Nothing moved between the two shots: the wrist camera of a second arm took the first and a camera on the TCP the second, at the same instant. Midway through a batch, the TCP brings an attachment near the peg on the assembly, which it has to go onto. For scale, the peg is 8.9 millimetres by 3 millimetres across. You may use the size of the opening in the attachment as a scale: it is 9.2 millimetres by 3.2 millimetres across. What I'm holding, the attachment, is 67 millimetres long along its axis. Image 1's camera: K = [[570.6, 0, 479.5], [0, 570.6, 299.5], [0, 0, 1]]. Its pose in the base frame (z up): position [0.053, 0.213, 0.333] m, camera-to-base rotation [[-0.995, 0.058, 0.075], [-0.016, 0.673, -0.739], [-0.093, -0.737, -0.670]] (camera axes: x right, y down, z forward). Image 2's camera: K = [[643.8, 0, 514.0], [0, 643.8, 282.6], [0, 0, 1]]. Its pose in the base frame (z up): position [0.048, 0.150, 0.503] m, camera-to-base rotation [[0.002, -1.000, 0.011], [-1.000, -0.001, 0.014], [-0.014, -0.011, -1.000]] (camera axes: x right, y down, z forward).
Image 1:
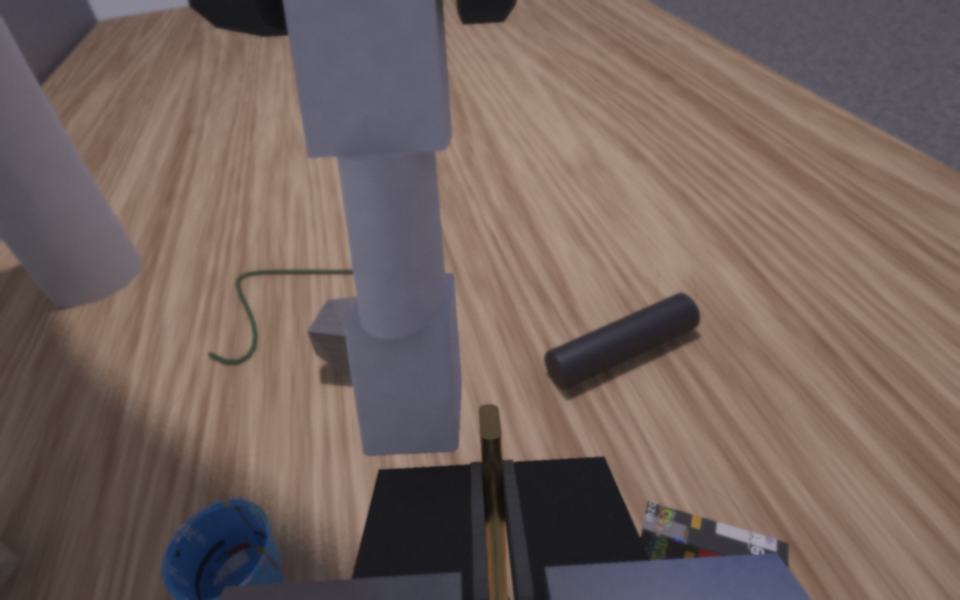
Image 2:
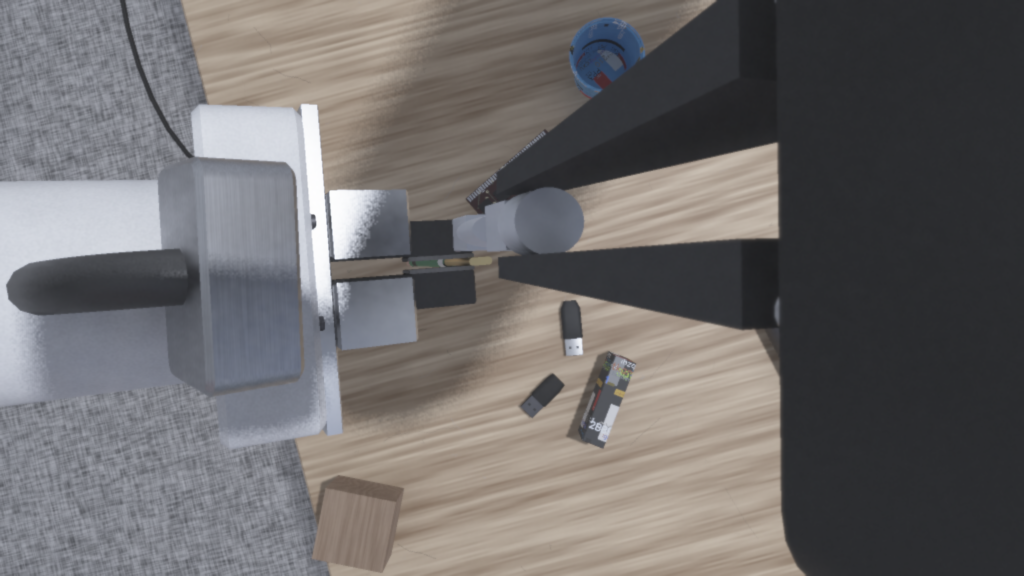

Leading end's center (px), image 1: [417, 415]
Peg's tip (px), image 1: [489, 420]
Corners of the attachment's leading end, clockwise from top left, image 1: [384, 385], [462, 381], [458, 453], [362, 457]
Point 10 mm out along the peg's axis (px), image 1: [486, 356]
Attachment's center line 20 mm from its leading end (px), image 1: [402, 274]
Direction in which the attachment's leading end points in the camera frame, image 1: [0.05, 0.93, 0.36]
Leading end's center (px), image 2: [476, 234]
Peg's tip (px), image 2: [480, 261]
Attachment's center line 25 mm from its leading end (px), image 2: [499, 230]
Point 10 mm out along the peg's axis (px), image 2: [489, 260]
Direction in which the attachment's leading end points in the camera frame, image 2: [-0.35, -0.02, 0.94]
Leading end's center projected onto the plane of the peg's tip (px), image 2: [474, 234]
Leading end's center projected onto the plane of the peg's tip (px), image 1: [419, 432]
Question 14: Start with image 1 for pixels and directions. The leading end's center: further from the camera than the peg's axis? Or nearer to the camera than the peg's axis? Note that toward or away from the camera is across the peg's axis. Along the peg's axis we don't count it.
Nearer
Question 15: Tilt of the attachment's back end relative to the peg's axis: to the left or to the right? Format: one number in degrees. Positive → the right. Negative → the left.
-1
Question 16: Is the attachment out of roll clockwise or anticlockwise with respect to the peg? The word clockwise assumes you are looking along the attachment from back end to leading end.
Clockwise
